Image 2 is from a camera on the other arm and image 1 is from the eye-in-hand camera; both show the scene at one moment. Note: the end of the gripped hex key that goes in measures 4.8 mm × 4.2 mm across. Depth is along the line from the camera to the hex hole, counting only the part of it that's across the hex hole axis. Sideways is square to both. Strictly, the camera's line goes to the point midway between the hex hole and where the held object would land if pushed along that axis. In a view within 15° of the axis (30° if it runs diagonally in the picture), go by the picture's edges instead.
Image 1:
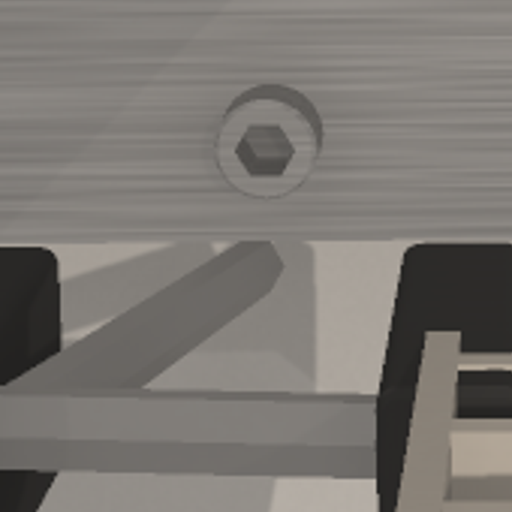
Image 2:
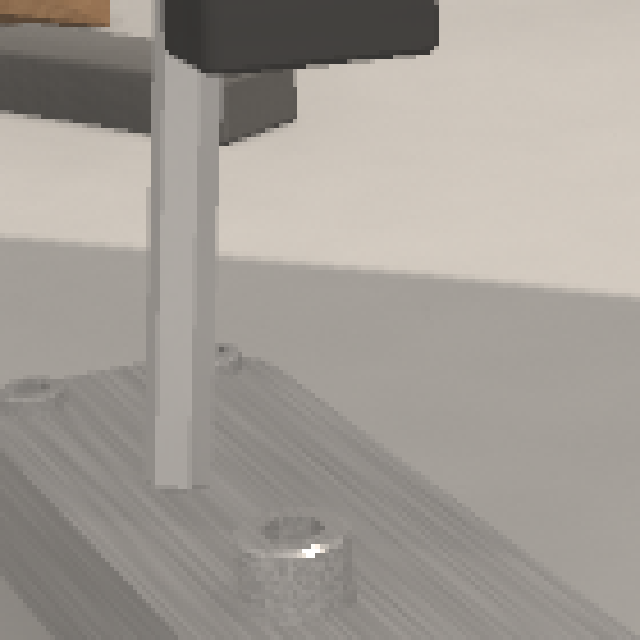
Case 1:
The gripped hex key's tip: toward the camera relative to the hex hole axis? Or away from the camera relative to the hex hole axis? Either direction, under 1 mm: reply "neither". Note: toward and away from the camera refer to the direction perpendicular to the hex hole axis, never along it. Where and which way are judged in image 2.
toward
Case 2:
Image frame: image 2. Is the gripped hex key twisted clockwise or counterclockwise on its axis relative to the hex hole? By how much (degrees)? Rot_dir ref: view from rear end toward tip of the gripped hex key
0°
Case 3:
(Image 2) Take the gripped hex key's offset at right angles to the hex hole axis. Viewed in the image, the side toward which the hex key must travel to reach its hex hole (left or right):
Right
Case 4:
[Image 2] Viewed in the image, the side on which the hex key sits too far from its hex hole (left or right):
Left
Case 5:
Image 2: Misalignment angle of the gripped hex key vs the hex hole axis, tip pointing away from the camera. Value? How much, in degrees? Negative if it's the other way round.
-9
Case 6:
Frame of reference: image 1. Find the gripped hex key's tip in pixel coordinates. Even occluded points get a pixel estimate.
(257, 265)
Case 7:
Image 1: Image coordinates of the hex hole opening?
(265, 151)
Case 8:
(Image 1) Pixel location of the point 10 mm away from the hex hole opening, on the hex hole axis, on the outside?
(251, 183)
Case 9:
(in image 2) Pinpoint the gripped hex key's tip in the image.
(177, 485)
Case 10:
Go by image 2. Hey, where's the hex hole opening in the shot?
(291, 528)
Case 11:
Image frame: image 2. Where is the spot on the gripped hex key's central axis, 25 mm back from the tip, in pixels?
(185, 137)
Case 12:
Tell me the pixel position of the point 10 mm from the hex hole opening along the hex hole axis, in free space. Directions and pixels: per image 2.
(282, 403)
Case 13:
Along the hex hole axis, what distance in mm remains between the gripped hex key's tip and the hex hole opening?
5 mm
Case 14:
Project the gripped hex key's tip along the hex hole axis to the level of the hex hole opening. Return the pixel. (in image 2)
(183, 552)
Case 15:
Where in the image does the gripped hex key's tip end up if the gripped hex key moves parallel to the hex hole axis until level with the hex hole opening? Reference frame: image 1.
(264, 246)
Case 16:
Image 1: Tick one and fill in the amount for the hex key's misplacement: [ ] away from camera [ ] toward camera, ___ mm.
Away from camera, 8 mm
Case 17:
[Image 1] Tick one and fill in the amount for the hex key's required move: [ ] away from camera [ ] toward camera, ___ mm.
Toward camera, 8 mm
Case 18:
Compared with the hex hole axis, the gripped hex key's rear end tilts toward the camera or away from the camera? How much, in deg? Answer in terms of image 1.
toward, 6°
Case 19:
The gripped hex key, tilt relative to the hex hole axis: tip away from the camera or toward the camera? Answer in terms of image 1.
away
